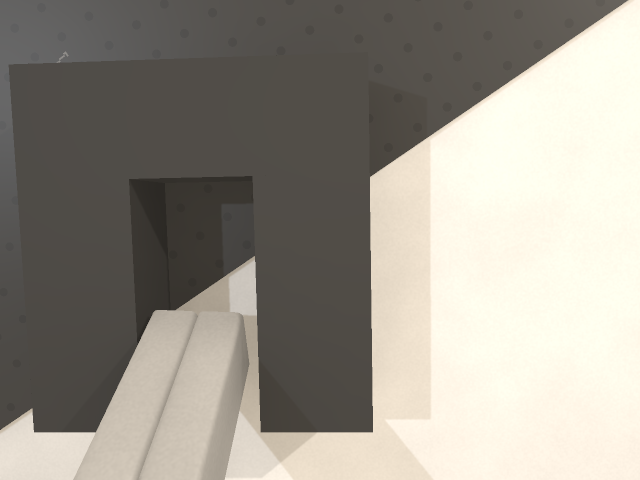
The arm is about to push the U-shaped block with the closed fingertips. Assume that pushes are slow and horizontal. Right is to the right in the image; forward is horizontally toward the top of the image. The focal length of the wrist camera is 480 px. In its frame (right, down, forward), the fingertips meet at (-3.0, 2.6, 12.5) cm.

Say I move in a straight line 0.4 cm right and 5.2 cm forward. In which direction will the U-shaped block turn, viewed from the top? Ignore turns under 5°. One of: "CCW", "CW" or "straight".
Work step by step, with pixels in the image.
The push goes from (203, 338) to (217, 133).
In the image, it goes mostly up.
The center of mass is at (206, 229).
The push's line passes through the center of mass.
Pushing up, through the center of mass, slides it with almost no turn.
Answer: straight
